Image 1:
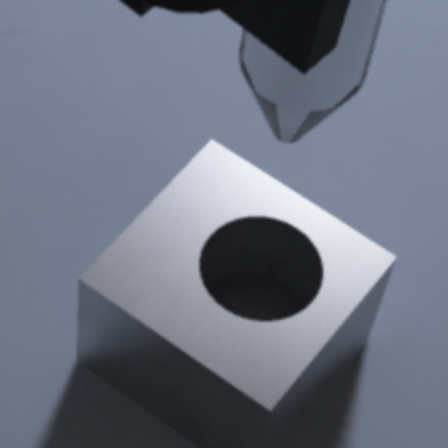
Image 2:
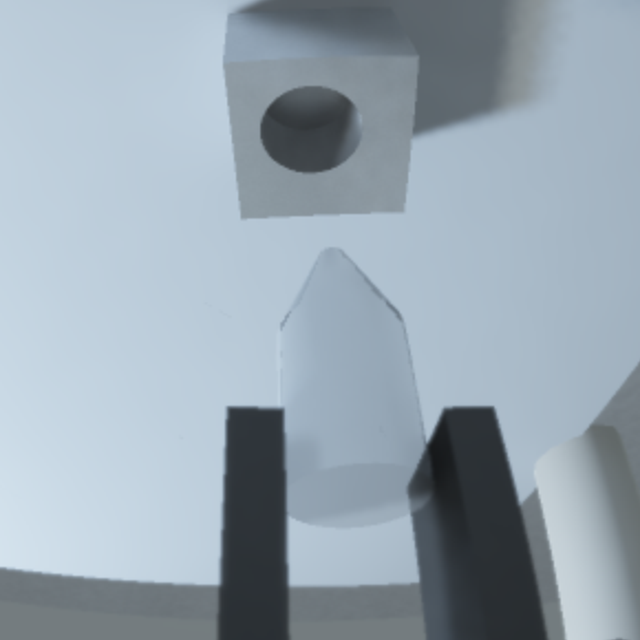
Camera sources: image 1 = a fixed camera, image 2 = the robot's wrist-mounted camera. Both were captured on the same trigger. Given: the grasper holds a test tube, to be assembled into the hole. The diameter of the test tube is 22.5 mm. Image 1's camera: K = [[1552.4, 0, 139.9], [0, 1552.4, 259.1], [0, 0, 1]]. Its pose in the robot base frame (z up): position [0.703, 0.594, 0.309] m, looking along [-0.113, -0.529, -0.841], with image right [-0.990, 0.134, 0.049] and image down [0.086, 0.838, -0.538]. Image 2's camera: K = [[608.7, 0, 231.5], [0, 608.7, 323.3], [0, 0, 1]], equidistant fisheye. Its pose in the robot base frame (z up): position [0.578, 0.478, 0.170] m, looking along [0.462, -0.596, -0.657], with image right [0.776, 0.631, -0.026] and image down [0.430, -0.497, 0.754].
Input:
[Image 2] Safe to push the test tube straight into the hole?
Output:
Yes. It's lined up and straight, so guide it straight in.
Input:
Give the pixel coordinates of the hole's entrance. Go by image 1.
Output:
(261, 267)
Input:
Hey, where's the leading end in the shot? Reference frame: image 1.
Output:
(287, 131)
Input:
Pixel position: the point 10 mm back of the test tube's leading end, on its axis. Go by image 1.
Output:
(295, 96)
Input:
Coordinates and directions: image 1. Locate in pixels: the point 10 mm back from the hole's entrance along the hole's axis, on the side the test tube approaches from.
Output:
(266, 241)
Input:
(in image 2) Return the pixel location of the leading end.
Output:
(331, 257)
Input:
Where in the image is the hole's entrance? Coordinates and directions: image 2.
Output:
(311, 131)
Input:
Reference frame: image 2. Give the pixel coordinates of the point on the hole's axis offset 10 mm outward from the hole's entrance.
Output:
(314, 152)
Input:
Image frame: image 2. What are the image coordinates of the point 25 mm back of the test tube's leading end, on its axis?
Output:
(343, 358)
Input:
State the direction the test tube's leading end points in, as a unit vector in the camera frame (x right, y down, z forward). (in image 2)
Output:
[0.03, -0.75, 0.66]
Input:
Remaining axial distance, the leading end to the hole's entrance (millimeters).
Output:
47 mm
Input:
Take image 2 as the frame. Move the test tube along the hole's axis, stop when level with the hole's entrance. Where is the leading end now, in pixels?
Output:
(313, 132)
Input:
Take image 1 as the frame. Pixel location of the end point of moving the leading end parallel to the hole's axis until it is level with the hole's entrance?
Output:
(258, 268)
